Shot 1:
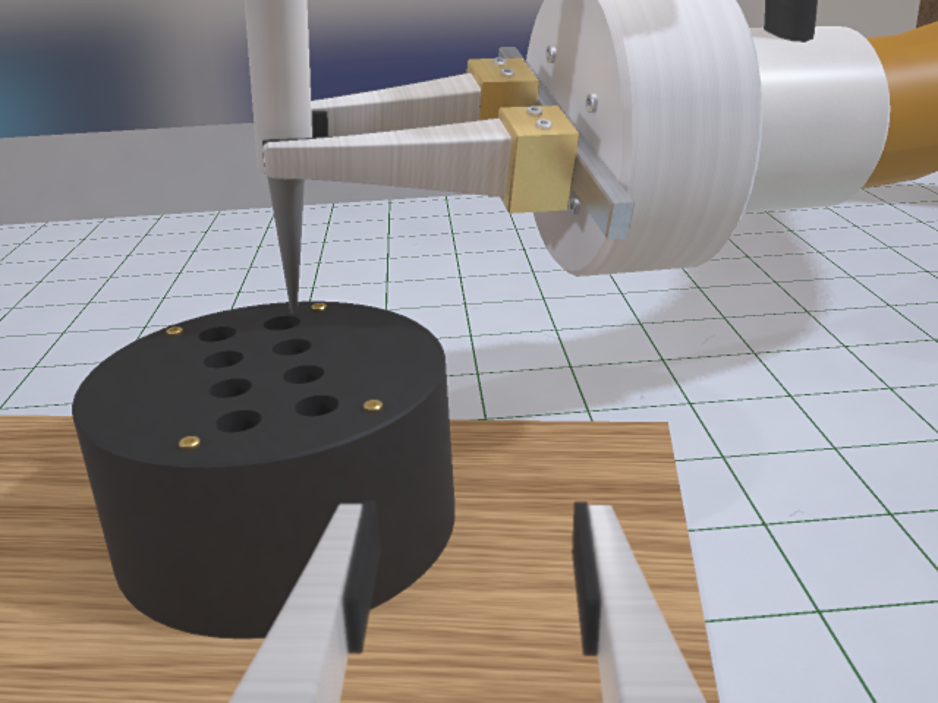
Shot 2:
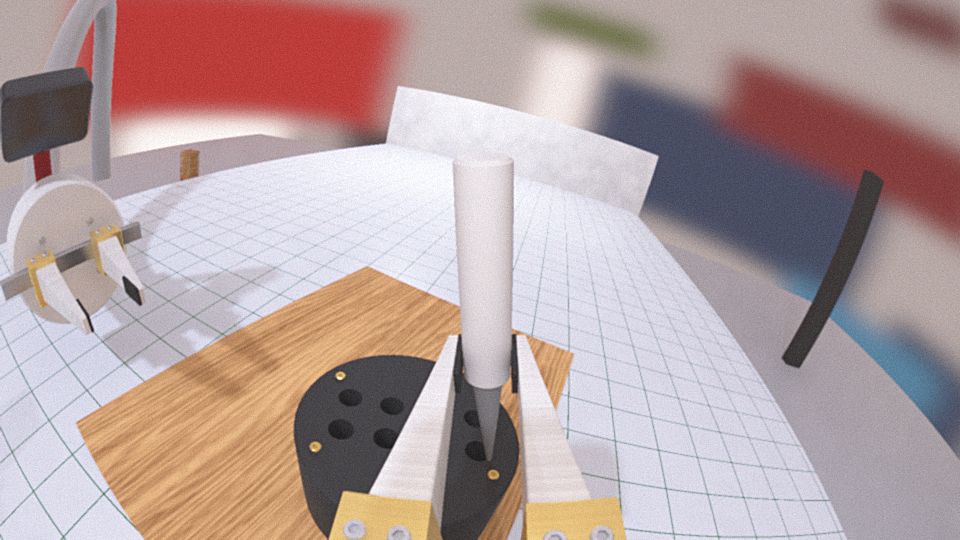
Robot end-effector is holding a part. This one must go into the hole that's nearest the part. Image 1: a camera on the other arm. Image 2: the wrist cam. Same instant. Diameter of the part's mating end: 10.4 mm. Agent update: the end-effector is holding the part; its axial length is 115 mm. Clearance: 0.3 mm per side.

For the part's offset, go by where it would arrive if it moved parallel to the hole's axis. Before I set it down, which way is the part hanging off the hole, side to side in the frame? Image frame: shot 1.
Right
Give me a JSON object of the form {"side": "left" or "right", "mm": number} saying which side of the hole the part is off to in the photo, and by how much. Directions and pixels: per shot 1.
{"side": "right", "mm": 4}
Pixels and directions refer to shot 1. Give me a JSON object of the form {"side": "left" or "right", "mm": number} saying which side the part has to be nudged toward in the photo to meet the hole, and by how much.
{"side": "left", "mm": 4}
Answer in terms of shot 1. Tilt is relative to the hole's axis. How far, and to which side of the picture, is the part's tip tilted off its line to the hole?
4° to the left
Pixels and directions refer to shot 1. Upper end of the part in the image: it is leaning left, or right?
right
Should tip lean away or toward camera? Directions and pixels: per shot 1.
toward
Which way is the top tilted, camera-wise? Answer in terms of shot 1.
Toward the camera.
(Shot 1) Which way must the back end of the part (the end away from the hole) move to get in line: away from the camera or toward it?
Away from the camera
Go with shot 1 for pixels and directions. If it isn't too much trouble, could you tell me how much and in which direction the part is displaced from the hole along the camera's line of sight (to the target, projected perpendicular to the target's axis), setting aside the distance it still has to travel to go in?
5 mm away from the camera
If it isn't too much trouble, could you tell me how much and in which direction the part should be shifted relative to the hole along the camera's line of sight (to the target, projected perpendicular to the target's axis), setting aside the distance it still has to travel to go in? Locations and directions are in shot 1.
5 mm toward the camera
